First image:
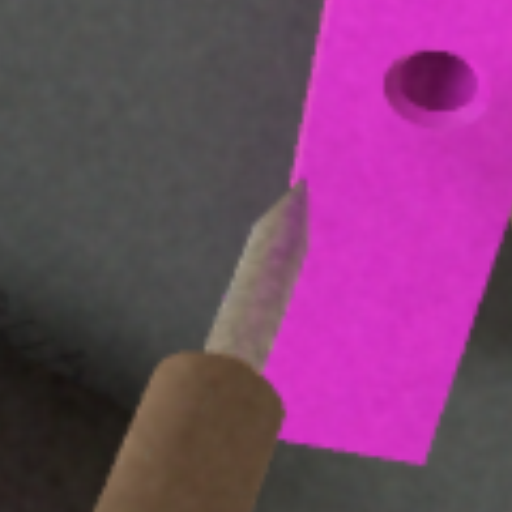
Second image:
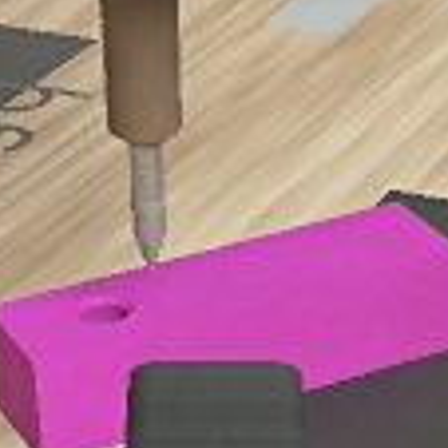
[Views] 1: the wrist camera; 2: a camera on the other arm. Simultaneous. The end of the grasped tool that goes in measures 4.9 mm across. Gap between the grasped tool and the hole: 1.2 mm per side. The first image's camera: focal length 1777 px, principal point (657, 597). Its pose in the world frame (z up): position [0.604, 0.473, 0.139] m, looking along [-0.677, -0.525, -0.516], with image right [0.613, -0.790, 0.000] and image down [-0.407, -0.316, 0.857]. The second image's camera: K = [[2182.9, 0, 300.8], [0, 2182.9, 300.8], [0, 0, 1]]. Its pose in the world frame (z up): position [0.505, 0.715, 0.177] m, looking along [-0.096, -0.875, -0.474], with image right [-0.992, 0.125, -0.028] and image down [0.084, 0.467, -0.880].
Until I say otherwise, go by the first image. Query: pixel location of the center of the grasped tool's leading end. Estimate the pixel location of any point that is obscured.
(303, 181)

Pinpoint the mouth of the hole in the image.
(436, 90)

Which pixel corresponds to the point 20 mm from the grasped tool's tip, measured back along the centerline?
(240, 344)

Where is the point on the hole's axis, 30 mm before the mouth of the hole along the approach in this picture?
(413, 353)

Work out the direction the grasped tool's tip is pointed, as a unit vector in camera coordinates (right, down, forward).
[0.14, -0.80, 0.59]

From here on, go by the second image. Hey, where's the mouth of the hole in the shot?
(103, 308)

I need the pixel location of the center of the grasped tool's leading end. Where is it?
(151, 270)

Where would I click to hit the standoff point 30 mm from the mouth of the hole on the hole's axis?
(89, 129)

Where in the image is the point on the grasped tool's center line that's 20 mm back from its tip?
(146, 158)

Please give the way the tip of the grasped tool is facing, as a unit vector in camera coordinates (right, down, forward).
[0.00, 0.79, 0.61]

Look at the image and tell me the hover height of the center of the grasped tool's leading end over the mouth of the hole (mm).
10.1

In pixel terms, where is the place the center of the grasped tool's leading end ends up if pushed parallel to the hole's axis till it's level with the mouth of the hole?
(155, 330)

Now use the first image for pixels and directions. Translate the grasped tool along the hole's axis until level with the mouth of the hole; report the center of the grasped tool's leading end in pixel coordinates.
(315, 98)

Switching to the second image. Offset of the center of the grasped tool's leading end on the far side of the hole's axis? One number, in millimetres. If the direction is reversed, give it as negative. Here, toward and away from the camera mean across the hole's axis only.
-8.0

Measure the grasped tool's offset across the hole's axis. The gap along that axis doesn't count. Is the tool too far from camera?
No

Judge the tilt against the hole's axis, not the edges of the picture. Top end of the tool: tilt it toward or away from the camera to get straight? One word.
away

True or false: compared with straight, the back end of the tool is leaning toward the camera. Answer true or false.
true

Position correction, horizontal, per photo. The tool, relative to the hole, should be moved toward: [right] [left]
Left

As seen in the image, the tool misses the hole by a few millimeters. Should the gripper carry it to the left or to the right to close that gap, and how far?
To the left, 7.6 mm

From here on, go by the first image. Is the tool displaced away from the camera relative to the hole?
Yes

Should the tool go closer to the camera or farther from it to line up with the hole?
Closer

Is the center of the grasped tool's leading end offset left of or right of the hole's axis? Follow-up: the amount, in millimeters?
10.6 mm left

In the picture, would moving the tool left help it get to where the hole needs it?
No

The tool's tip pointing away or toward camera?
away

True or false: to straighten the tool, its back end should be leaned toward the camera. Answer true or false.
false
